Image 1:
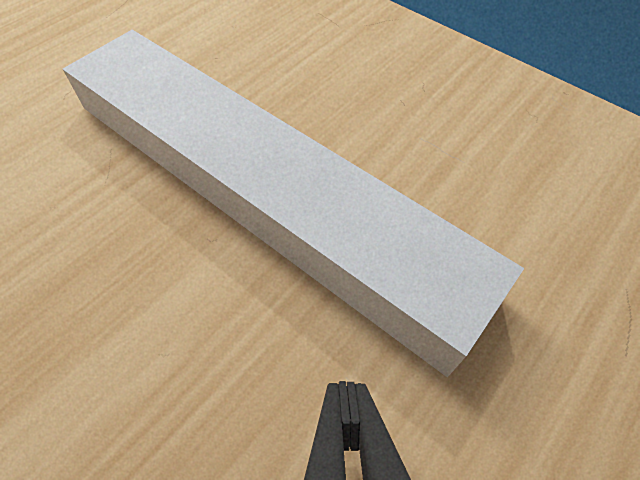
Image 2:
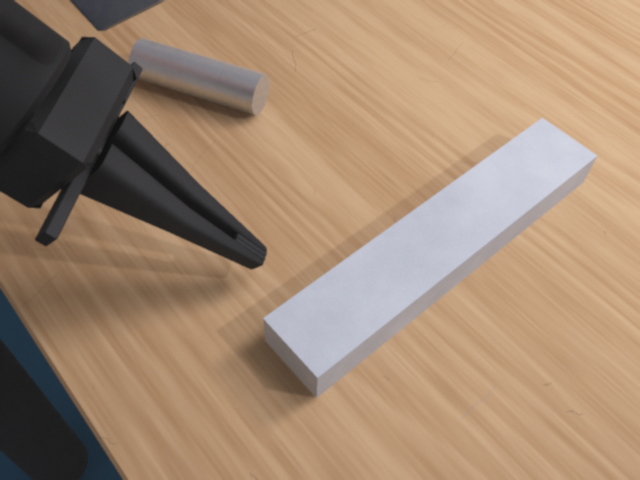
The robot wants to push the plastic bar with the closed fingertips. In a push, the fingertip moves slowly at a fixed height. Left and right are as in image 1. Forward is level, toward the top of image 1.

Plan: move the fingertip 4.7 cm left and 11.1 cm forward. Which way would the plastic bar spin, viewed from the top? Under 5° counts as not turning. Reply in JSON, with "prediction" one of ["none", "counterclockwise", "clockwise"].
{"prediction": "none"}
